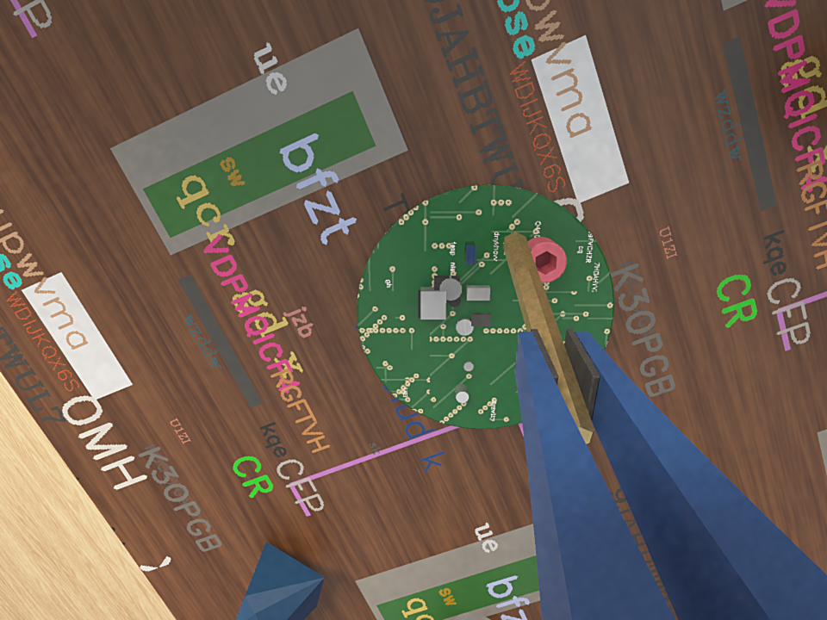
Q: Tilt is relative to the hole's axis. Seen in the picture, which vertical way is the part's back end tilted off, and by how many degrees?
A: Down, 20°
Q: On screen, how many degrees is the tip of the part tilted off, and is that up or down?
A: 20°, up
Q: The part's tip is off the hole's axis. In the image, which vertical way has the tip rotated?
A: Up
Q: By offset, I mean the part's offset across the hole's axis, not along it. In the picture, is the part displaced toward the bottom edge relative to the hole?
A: No
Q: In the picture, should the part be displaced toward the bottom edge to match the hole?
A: Yes
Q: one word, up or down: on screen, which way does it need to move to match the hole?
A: down
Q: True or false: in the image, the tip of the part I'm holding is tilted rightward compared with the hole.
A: False
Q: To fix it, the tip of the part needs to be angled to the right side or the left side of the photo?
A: It needs to be angled to the right side.
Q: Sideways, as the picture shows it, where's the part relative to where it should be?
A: Too far left
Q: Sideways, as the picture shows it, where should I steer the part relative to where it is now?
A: Further right
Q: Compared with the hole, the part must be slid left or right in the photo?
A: Right
